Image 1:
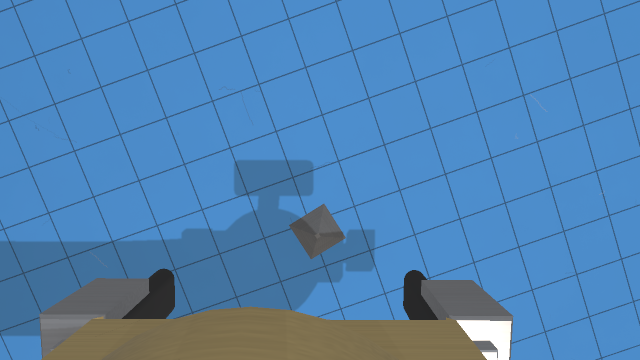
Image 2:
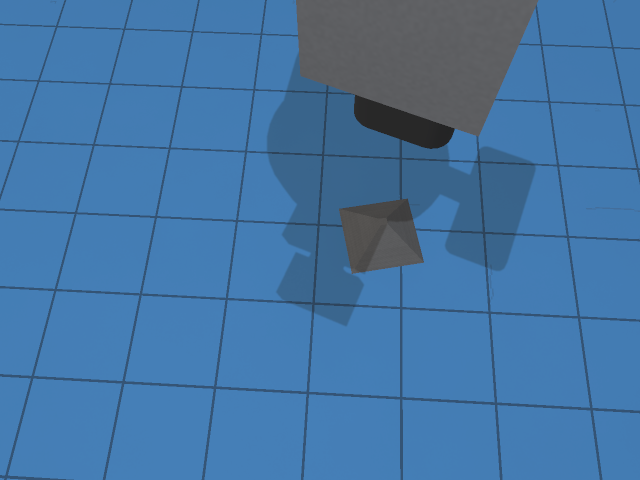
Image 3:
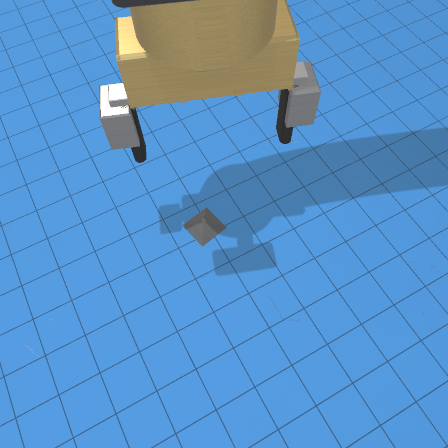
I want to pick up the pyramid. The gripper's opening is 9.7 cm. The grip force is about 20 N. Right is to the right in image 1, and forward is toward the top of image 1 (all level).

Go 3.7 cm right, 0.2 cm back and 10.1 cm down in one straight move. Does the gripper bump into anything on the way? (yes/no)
no
